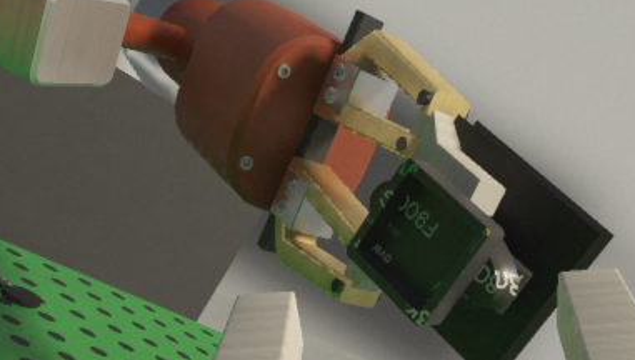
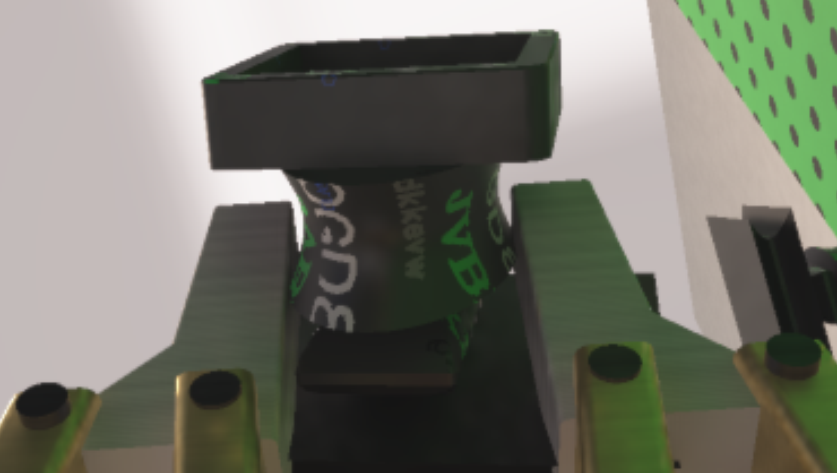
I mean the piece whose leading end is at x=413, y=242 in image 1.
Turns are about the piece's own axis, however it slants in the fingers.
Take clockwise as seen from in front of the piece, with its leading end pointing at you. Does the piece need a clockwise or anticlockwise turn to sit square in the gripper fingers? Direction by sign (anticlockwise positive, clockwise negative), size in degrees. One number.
10
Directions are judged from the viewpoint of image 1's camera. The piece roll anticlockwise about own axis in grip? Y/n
No
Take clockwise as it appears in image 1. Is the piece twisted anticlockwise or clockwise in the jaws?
Clockwise
